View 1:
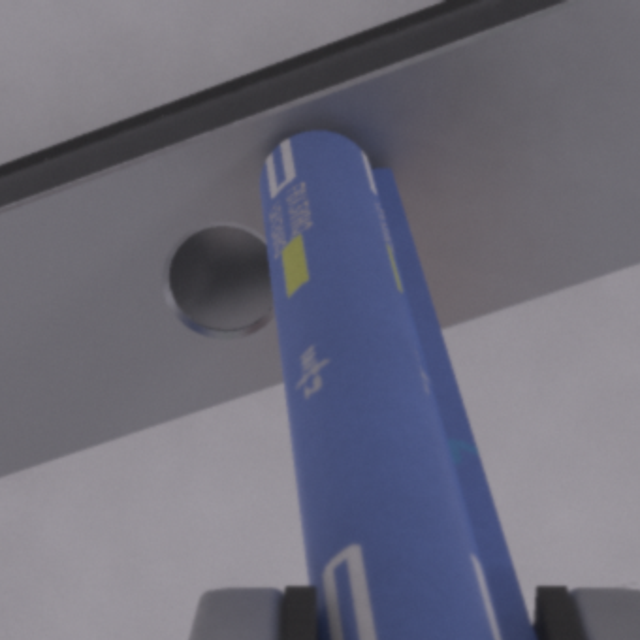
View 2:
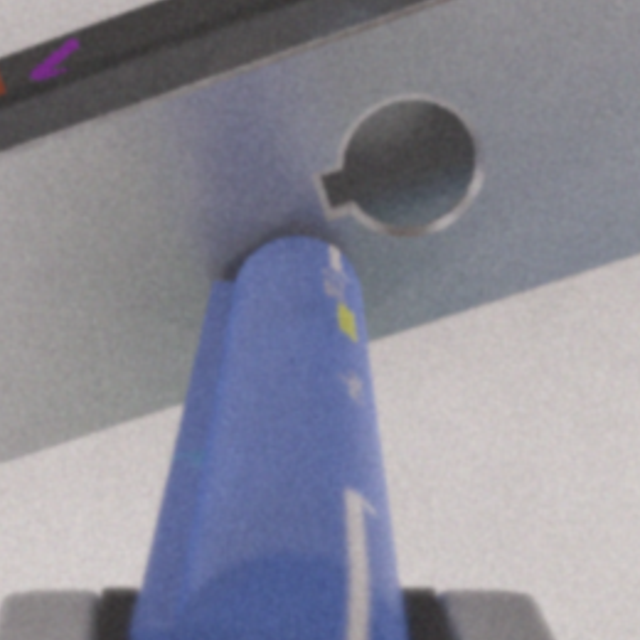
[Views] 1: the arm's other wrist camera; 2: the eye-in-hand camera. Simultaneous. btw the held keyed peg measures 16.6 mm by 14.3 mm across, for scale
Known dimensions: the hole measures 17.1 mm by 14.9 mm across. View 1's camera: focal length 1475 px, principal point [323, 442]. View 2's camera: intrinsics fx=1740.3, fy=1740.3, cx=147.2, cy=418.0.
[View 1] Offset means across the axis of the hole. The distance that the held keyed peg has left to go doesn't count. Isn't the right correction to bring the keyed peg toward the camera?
No
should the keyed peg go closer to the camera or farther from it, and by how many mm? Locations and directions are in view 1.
farther from the camera, 15.7 mm
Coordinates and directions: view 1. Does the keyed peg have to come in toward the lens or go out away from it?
out
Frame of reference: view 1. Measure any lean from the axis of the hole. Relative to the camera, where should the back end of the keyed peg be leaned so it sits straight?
Toward the camera
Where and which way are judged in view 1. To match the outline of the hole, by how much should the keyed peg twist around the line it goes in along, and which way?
Anticlockwise, 20°.
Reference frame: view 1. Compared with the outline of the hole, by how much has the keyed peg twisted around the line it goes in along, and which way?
Clockwise, 20°.
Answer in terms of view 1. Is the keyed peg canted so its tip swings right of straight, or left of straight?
Left
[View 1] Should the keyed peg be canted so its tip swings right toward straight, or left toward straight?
Right
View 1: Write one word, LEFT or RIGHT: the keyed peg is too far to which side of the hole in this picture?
RIGHT
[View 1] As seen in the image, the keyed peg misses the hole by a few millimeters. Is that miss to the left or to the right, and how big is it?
To the right, 10.4 mm
